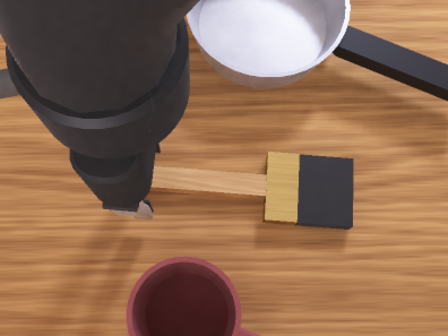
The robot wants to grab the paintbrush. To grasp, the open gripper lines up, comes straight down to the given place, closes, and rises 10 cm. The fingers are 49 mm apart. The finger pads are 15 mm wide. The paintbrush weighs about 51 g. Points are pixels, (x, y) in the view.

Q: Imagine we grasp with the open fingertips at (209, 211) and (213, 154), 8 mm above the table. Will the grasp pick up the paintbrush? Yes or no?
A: Yes
